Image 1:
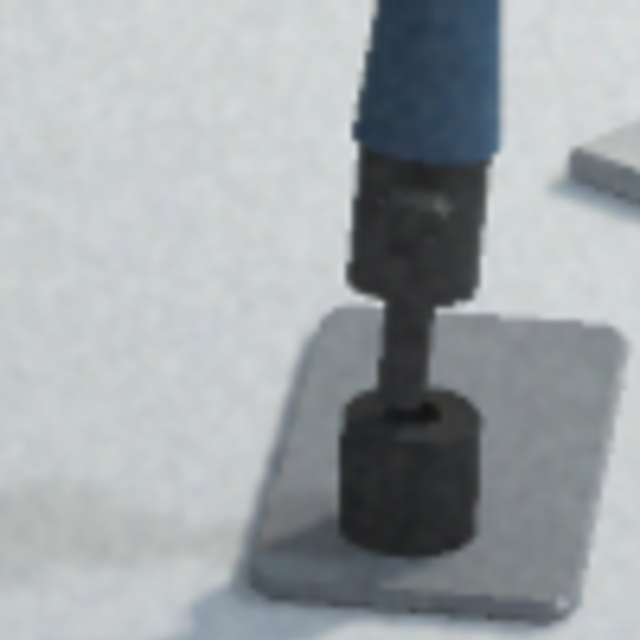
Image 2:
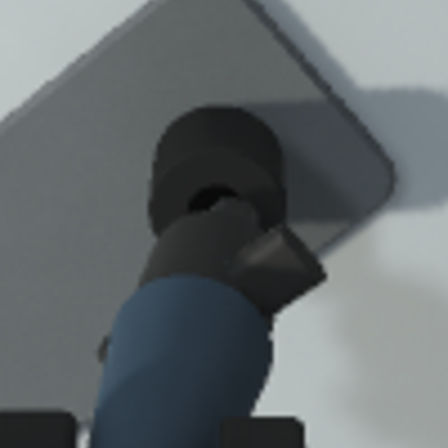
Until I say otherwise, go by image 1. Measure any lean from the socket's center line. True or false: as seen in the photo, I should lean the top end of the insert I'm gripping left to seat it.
True

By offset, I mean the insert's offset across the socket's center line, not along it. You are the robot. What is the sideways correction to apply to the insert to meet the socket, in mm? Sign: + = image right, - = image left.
+1 mm

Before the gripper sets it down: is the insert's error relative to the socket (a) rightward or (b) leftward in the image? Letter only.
b

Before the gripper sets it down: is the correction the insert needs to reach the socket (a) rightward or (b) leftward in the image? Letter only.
a

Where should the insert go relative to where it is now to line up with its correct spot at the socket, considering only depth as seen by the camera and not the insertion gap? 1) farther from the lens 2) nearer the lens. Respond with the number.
1

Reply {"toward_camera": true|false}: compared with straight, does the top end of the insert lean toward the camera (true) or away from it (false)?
{"toward_camera": false}

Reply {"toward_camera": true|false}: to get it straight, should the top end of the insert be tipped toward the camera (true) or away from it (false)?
{"toward_camera": true}

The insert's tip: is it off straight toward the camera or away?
Toward, by 8.2°.
